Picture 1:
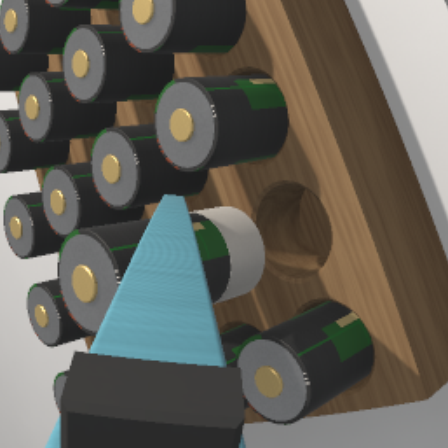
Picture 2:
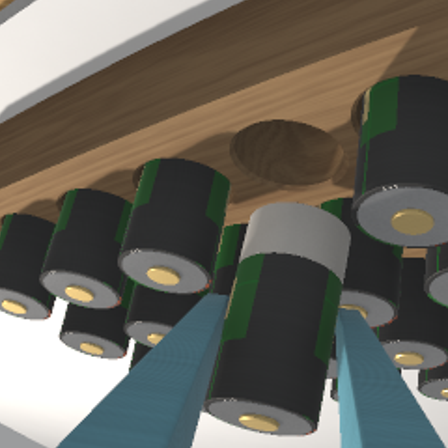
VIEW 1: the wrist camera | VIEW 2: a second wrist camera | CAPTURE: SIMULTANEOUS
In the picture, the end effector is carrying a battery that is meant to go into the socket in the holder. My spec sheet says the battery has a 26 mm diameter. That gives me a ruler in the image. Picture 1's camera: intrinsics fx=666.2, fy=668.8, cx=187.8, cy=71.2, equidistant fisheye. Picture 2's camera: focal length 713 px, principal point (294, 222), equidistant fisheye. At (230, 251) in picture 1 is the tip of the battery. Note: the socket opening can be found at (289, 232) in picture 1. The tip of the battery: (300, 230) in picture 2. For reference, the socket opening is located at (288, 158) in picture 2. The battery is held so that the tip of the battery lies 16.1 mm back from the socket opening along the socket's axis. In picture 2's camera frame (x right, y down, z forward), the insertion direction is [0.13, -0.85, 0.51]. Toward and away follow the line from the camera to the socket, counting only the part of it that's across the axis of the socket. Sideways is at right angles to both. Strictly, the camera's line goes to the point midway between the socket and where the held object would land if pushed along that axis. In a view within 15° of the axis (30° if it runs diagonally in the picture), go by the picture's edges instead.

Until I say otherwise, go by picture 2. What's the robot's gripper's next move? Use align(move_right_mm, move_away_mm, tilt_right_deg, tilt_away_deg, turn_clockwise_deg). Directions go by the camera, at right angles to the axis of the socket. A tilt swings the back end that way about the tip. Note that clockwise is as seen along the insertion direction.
align(-5.7, -7.7, 3, 1, 0)
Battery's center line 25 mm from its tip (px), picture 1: (165, 266)
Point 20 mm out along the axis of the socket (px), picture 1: (243, 247)
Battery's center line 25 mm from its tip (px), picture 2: (281, 319)
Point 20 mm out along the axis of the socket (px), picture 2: (277, 225)
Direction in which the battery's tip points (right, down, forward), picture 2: [0.18, -0.84, 0.52]
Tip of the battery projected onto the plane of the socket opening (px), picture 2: (307, 178)
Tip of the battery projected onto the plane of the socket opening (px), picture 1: (266, 239)

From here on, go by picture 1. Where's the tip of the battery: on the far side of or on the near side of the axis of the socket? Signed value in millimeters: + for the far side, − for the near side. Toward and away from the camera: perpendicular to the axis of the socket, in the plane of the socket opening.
10
